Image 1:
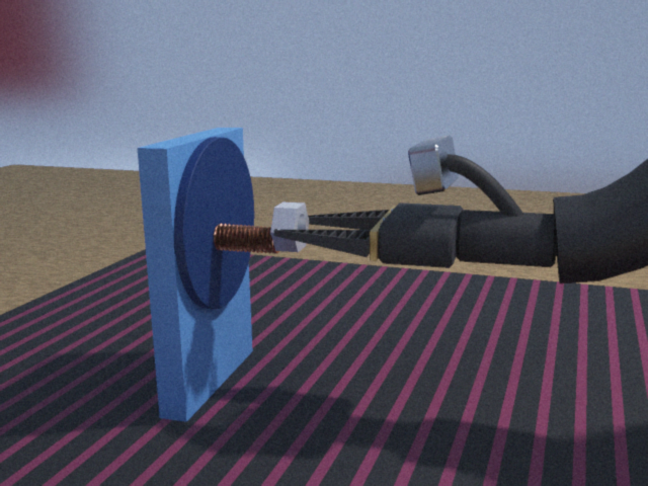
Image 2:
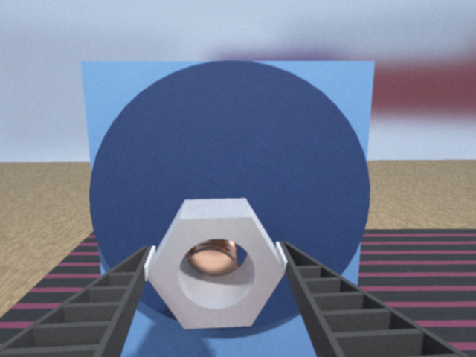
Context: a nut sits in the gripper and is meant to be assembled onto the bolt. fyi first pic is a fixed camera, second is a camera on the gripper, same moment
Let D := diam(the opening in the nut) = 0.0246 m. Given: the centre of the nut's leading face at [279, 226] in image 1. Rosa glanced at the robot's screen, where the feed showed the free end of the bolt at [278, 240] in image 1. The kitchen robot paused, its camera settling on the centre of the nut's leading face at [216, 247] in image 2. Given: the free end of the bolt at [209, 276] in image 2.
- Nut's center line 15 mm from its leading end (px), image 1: [295, 227]
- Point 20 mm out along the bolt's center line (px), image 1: [300, 241]
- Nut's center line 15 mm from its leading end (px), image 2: [216, 266]
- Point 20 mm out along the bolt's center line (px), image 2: [208, 307]
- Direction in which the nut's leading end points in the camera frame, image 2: [-0.06, -0.21, 0.98]
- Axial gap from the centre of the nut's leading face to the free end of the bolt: 0.1 mm
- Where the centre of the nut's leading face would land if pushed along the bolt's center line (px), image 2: [216, 247]
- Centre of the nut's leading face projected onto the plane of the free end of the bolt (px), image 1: [279, 226]

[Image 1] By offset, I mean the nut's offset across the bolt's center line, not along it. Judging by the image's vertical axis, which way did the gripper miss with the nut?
Up

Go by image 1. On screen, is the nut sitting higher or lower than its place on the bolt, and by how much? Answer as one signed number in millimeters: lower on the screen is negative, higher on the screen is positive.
+12.4 mm

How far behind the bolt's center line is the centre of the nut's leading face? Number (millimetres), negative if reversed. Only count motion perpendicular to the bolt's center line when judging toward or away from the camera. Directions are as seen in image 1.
-0.4

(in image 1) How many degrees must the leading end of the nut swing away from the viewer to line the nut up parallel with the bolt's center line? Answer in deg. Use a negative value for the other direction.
0
